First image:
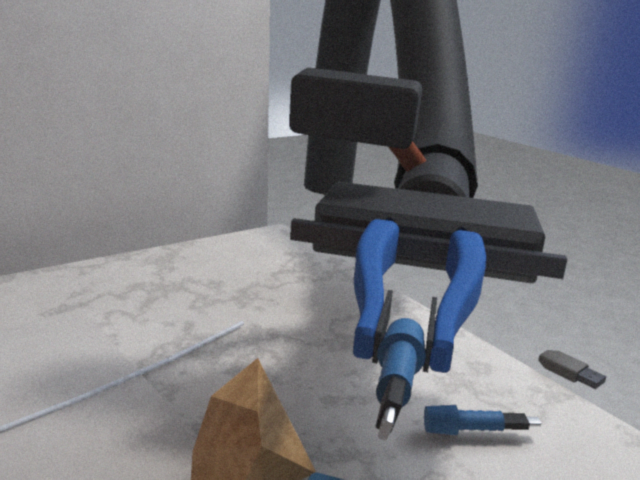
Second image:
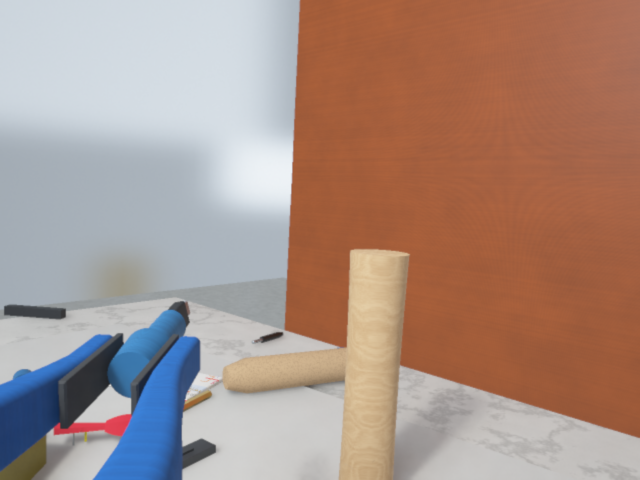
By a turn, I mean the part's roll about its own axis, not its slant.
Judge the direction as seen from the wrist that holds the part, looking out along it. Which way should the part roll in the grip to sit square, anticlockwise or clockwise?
clockwise
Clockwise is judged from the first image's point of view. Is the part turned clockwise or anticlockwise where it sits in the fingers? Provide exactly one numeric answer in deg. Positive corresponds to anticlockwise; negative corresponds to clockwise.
-13
